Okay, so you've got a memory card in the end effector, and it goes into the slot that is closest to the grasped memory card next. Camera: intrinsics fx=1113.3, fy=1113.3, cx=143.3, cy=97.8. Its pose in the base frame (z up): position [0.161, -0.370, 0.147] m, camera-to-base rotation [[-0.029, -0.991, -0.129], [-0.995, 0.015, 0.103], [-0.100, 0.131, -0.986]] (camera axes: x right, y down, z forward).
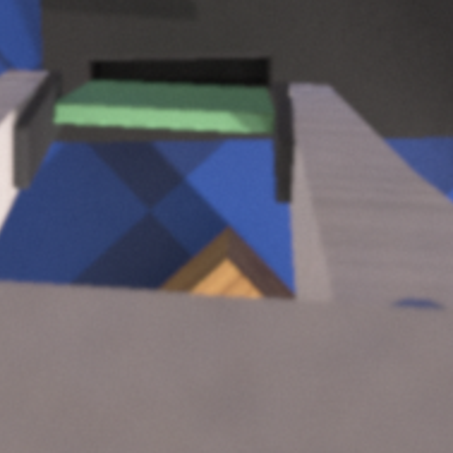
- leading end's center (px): [178, 92]
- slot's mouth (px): [177, 73]
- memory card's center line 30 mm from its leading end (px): [164, 115]
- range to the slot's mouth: 16.3 cm
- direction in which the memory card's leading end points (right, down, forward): [0.08, -0.09, 0.99]
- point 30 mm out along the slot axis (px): [160, 101]
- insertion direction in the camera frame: [0.10, -0.13, 0.99]
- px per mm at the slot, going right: 6.8

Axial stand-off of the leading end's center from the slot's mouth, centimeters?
Unclear when looking along the axis: probably 0.5 to 2.3 cm. A look from the side would help.
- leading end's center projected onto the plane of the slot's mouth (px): [183, 83]
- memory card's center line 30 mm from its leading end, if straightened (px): [159, 126]

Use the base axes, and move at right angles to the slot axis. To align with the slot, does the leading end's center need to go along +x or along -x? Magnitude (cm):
+x, 0.2 cm

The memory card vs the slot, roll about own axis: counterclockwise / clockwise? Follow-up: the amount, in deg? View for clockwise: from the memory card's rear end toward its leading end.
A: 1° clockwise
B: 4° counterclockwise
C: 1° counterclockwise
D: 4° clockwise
D

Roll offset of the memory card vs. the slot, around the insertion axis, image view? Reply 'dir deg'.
cw 4

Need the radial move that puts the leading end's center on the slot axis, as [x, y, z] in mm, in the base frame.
[1.5, 0.7, 0.0]

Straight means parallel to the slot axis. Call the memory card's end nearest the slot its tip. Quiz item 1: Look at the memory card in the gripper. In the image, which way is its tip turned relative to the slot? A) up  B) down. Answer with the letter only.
B

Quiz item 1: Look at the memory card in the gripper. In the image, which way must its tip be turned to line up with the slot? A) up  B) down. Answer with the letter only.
A

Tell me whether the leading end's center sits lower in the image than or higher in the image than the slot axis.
lower

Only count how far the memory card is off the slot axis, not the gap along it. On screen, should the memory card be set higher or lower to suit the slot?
higher

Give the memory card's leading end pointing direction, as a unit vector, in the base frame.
[-0.04, 0.02, -1.00]

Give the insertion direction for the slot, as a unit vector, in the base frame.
[0.00, 0.00, -1.00]
